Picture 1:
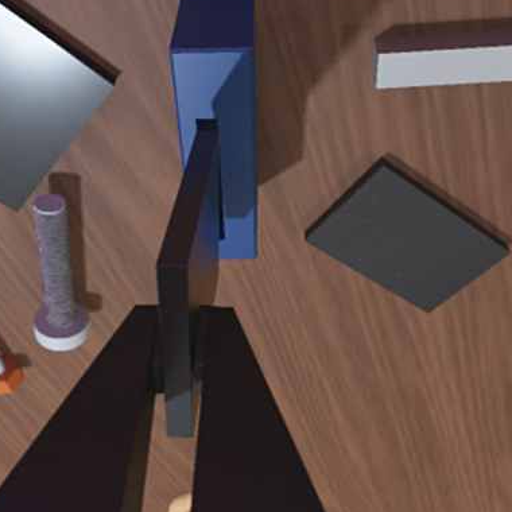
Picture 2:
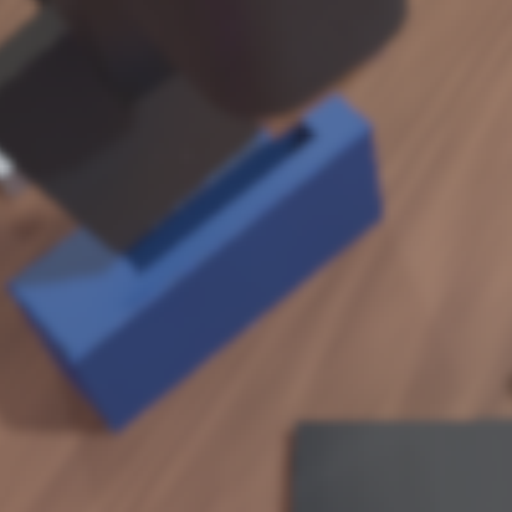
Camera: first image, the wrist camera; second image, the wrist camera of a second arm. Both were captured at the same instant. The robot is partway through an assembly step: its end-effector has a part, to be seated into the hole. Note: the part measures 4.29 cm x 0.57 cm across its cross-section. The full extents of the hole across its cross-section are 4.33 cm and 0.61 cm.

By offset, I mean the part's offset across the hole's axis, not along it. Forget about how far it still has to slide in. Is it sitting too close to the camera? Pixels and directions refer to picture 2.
Yes
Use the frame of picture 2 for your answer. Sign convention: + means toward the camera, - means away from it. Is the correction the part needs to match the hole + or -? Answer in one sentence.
The correction is -.
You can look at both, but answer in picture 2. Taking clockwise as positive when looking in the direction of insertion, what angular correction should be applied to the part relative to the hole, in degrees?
-2.3°
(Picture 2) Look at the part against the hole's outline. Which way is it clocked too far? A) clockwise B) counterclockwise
A
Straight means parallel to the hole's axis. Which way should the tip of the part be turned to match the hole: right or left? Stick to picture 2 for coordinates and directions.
Left
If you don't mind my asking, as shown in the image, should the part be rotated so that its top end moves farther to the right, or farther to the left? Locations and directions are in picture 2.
Its top end should move 9.9° farther to the right.
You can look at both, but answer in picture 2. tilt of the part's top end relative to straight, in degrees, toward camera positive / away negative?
+5.6°
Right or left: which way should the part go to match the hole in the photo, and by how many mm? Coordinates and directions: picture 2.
Right, 2.2 mm
